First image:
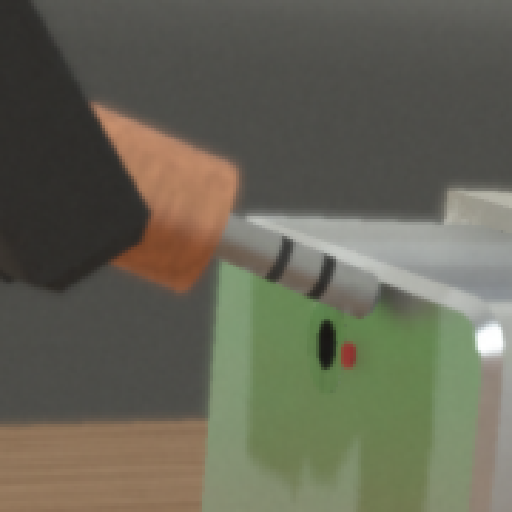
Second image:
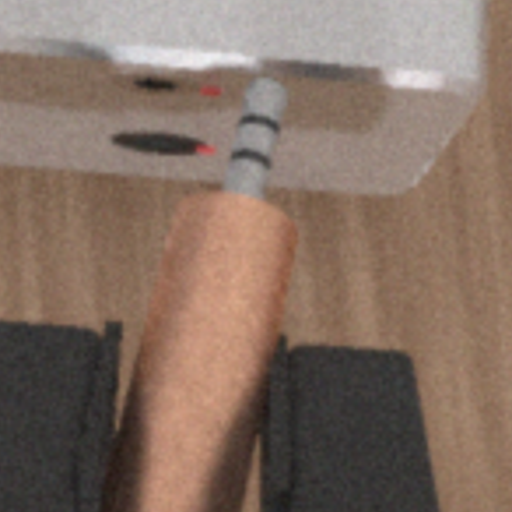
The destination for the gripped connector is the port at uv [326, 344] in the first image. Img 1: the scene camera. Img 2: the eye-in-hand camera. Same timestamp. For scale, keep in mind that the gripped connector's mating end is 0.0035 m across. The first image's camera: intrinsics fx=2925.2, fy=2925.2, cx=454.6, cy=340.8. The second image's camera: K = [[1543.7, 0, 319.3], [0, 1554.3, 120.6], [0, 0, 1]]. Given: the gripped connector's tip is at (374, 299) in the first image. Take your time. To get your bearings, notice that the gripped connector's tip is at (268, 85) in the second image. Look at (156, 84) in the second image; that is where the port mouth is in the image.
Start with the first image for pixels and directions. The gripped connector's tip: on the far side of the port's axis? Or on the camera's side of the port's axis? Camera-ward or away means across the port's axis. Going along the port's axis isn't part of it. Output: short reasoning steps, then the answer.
The first image: tip at (374, 299), port at (326, 344)
The second image: tip at (268, 85), port at (156, 84)
Let g be the gap along the axis, d the offset away from the first image's camera, and s the offset downward in the first image
s ≈ -3.5 mm
In the first image it looks -3.5 mm out along the axis: 0.92 g + 0.39 d = -3.5
In the second image it looks 9.5 mm across the axis (right is positive): -0.98 d + 0.19 s = 9.5
Solving: g = 0.6 mm, d = -10.4 mm
So: camera's side
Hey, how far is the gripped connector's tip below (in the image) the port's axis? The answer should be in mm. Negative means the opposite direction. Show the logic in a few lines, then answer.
Tip at (374, 299), port at (326, 344)
Gap along the axis ≈ 0.6 mm
Pushed straight in, it lands at (381, 300)
Its miss has a component of 45.9 px up in the image
Scale that way ≈ 13.04 px/mm
Offset = 45.9 / 13.04 = 3.5 mm
So: -3.5
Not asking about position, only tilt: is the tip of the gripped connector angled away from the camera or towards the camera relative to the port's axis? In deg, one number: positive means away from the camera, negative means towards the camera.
-5
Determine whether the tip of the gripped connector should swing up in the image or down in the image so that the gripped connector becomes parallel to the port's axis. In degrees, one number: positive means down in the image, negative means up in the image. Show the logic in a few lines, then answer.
Tip at (374, 299)
10 mm back along its center line: (255, 249)
If it were straight, that would be at (249, 296)
The difference has a component of 47.8 px up in the image
At about 13.56 px/mm, that's 47.8 / 13.56 = 3.5 mm
Its tail end leans asin(3.5 / 10) = 20° that way, so its tip points down in the image
So: -20
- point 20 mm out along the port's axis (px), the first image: (82, 340)
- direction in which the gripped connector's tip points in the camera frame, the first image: [0.87, 0.37, 0.32]
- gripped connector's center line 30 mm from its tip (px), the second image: (193, 410)
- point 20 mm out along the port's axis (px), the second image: (134, 312)
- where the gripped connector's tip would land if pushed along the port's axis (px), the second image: (269, 78)
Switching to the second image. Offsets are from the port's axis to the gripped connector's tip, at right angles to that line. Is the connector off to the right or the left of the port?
It's off to the right.
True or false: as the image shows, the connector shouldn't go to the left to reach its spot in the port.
False
